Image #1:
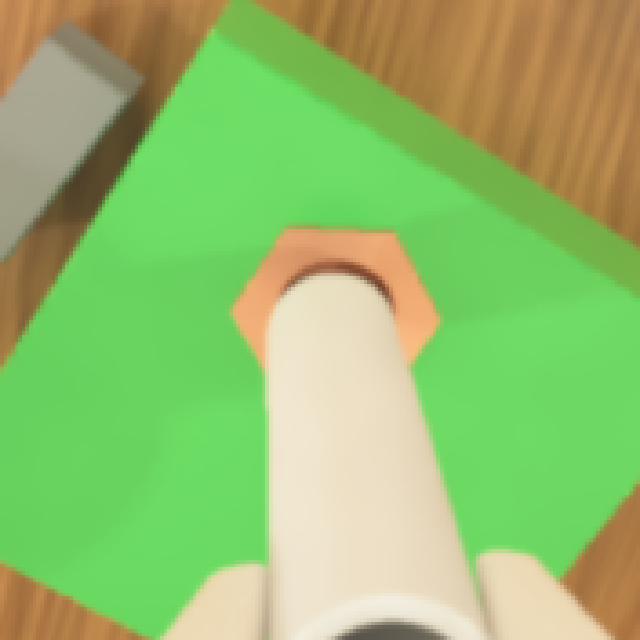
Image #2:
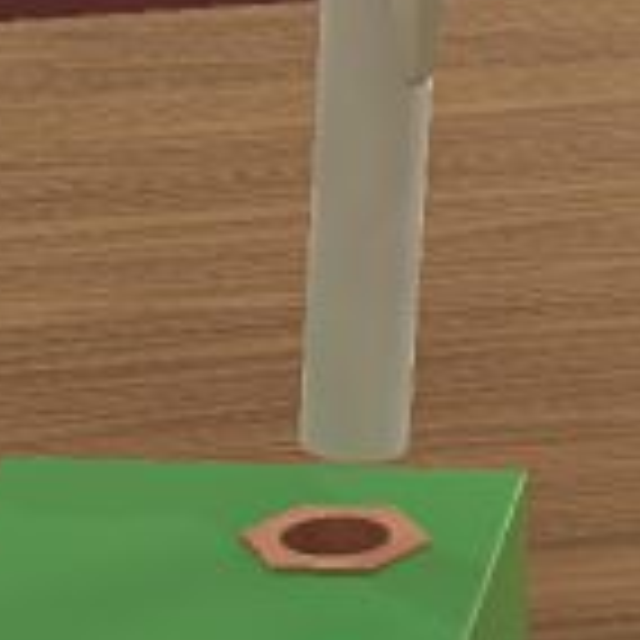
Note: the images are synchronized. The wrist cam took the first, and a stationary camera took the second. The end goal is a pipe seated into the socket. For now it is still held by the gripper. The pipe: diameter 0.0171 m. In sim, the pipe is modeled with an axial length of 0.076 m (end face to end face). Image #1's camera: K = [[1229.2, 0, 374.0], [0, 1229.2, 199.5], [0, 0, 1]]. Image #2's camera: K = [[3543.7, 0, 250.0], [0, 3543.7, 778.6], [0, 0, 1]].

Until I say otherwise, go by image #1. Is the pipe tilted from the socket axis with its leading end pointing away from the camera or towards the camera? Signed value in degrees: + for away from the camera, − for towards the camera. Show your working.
Leading end at [332, 334]
50 mm back along its center line: [360, 522]
If it were straight, that would be at [326, 552]
The difference has a component of 29.1 px towards the camera
At about 9.17 px/mm, that's 29.1 / 9.17 = 3.2 mm
Its tail end leans asin(3.2 / 50) = 4° that way, so its leading end points away from the camera
So: +4
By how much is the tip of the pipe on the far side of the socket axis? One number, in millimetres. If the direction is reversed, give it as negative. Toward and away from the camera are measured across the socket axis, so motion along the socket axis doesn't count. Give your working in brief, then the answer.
Image #1: leading end at [332, 334], socket at [336, 316]
Image #2: leading end at [353, 442], socket at [335, 536]
Let g be the gap along the axis, d the offset away from image #1's camera, and s the offset to the right in image #1
s ≈ -0.5 mm
In image #1 it looks 2.4 mm out along the axis: 0.4 g + 0.92 d = 2.4
In image #2 it looks 14.6 mm out along the axis: 0.93 g - 0.13 d - 0.33 s = 14.6
Solving: g = 15.0 mm, d = -3.9 mm
So: -3.9
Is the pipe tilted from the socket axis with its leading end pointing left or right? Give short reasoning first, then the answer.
Leading end at [332, 334]
50 mm back along its center line: [360, 522]
If it were straight, that would be at [326, 552]
The difference has a component of 33.2 px right
At about 10.58 px/mm, that's 33.2 / 10.58 = 3.1 mm
Its tail end leans asin(3.1 / 50) = 4° that way, so its leading end points left
So: Left
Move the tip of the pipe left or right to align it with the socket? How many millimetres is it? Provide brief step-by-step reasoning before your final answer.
Leading end at [332, 334], socket at [336, 316]
Gap along the axis ≈ 15.0 mm
Pushed straight in, it lands at [333, 292]
Its miss has a component of 3.5 px left
Scale that way ≈ 6.87 px/mm
Offset = 3.5 / 6.87 = 0.5 mm
So: 0.5 mm right
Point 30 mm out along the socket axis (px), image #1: [334, 413]
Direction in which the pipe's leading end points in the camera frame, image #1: [-0.09, -0.25, 0.97]
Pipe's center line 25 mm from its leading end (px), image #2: [362, 291]
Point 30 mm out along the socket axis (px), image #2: [329, 355]
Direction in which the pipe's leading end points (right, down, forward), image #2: [-0.04, 0.89, 0.45]
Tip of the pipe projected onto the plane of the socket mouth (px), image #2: [356, 531]
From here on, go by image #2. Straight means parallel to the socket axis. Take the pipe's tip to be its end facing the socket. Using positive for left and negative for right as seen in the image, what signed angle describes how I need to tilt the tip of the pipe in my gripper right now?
-5°
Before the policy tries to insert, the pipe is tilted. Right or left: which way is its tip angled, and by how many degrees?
Left, 5 degrees
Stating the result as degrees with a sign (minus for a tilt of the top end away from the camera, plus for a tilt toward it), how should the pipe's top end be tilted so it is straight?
-2°
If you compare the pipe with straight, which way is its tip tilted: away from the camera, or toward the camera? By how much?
Away from the camera, 2 degrees
